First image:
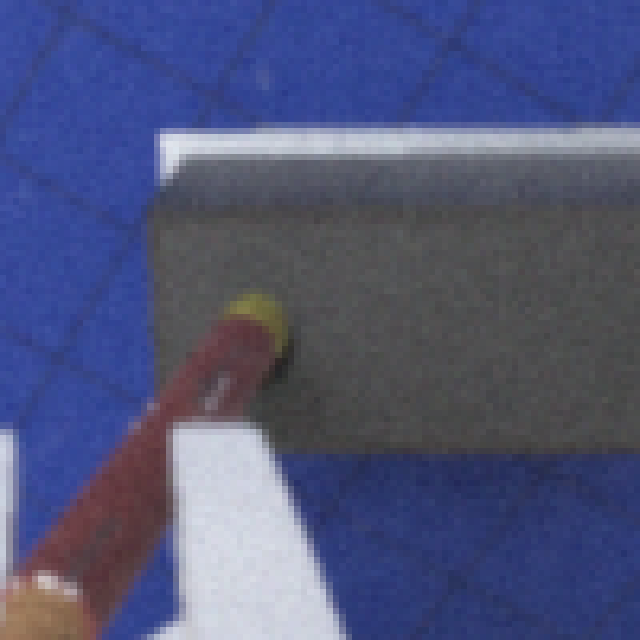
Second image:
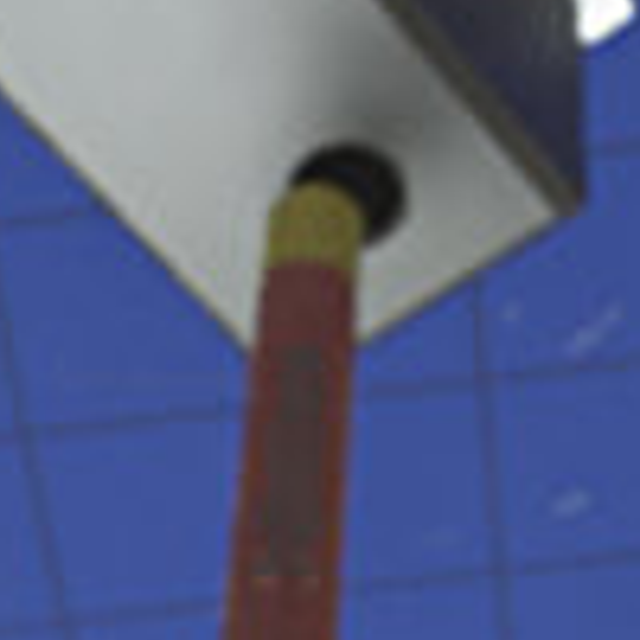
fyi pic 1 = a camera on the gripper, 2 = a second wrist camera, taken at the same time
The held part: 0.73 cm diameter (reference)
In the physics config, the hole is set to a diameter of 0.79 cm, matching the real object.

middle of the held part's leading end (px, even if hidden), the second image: (314, 219)
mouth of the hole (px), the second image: (347, 197)
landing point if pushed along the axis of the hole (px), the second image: (314, 216)
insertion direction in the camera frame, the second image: [0.08, -0.62, 0.78]
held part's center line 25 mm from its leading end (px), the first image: (214, 385)
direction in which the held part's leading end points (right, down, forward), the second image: [0.05, -0.69, 0.72]
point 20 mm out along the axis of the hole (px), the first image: (240, 405)
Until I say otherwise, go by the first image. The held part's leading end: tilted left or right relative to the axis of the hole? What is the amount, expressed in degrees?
right, 5 deg
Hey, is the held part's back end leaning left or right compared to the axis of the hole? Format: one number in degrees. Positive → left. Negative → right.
5
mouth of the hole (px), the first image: (256, 350)
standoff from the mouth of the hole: 0.4 mm
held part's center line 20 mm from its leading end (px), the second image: (299, 392)
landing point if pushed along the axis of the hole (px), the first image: (257, 324)
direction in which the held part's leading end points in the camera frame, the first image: [0.24, -0.23, 0.94]
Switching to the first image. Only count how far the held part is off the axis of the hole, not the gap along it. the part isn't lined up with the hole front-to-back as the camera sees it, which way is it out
forward, toward the camera
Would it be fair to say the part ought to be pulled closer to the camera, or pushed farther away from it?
pushed
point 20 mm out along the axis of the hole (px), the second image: (327, 348)
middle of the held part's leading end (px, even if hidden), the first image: (257, 325)
